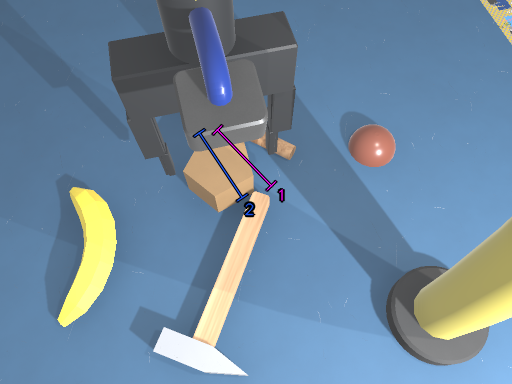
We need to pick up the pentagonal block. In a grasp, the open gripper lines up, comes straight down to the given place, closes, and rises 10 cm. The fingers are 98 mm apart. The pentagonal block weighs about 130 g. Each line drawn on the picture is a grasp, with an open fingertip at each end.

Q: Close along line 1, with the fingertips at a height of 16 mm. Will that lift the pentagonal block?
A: No
